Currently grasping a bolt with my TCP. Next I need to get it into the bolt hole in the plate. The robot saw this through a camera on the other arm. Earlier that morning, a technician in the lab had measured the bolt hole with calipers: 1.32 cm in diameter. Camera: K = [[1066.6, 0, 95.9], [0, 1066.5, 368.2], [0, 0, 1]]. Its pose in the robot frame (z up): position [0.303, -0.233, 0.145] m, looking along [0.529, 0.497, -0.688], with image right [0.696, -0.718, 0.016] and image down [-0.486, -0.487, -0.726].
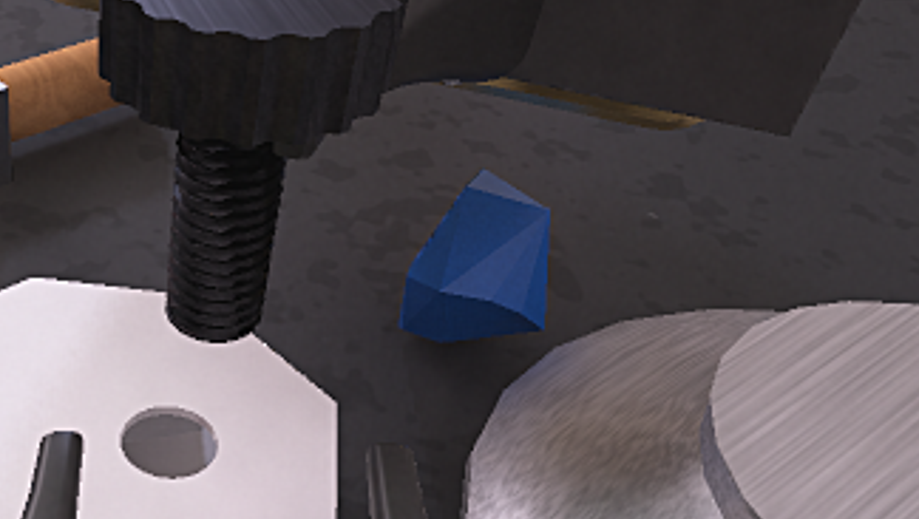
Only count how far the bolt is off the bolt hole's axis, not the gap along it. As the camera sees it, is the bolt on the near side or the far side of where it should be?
the far side
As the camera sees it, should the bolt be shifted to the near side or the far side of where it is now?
the near side
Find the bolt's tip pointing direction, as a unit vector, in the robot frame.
[0.01, 0.00, -1.00]
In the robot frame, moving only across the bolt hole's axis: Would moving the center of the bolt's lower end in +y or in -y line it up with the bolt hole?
+y
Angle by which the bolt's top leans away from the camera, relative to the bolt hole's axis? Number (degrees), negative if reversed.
0
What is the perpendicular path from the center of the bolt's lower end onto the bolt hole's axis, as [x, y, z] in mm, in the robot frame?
[-3.3, 2.3, 0.0]
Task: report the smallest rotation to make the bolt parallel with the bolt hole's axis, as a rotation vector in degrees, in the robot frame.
[0, 0, 0]
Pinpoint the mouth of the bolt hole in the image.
x=169, y=441
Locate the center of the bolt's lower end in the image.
x=213, y=312
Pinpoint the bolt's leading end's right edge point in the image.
x=260, y=317
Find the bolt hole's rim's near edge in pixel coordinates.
x=164, y=478
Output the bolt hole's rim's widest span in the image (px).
98 px
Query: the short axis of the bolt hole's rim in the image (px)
72 px
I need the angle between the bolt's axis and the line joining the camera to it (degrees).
50°
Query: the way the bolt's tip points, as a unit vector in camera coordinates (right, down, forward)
[-0.01, 0.72, 0.69]
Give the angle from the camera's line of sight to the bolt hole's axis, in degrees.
43°
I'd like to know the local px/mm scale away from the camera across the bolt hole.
5.5
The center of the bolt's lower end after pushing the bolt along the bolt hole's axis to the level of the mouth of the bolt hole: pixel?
x=198, y=437
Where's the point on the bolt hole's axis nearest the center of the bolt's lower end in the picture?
x=180, y=316
